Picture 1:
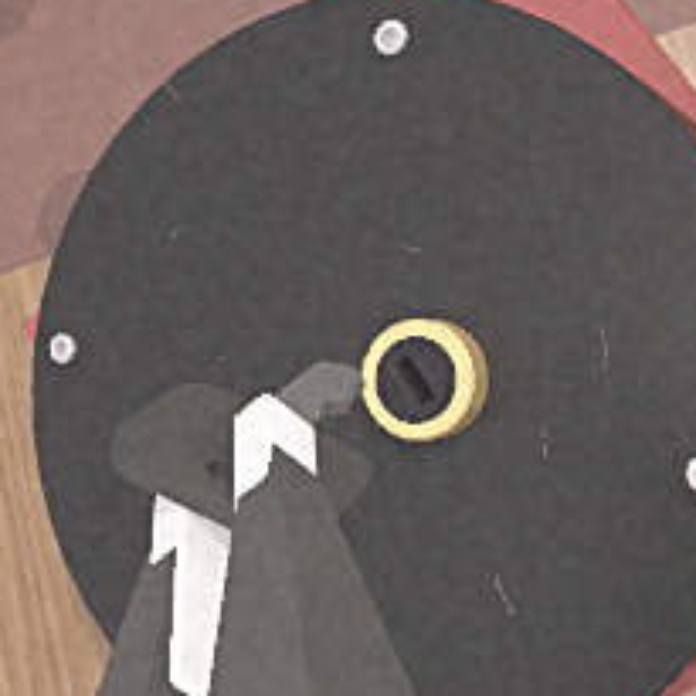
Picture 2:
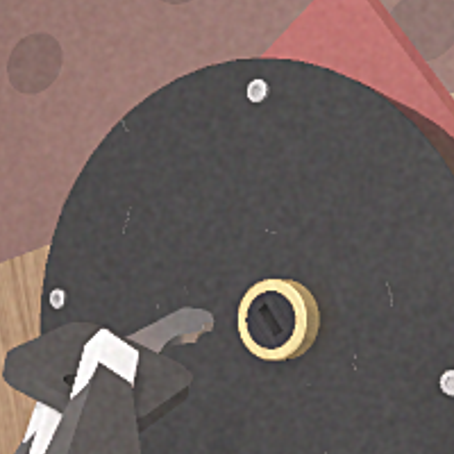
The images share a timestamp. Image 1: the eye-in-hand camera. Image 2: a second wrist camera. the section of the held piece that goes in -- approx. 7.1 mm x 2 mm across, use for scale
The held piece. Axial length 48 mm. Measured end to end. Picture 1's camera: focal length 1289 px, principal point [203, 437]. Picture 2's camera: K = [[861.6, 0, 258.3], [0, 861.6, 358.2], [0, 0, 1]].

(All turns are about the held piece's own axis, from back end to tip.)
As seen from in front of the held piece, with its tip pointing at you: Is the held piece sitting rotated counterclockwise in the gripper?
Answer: no
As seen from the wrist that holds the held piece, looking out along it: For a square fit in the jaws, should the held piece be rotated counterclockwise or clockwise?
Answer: clockwise
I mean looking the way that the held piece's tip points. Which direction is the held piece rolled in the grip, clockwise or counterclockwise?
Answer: counterclockwise
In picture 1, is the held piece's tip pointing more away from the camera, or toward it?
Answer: away
